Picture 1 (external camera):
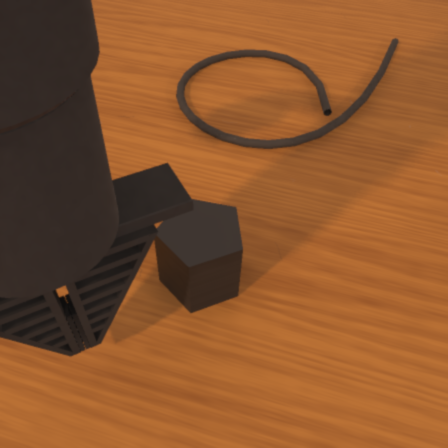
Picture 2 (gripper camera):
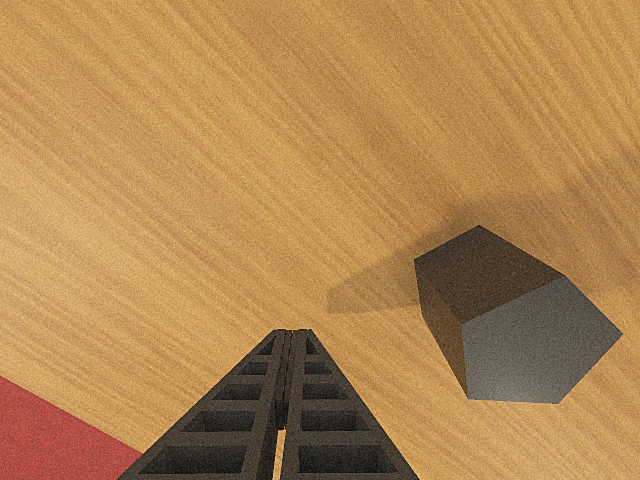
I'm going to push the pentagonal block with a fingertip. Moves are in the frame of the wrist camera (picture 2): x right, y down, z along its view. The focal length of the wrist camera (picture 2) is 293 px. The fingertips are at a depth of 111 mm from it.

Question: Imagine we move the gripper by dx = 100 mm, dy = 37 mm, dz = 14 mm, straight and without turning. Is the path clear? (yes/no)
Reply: yes

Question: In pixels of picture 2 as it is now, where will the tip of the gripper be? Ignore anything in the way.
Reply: (529, 415)
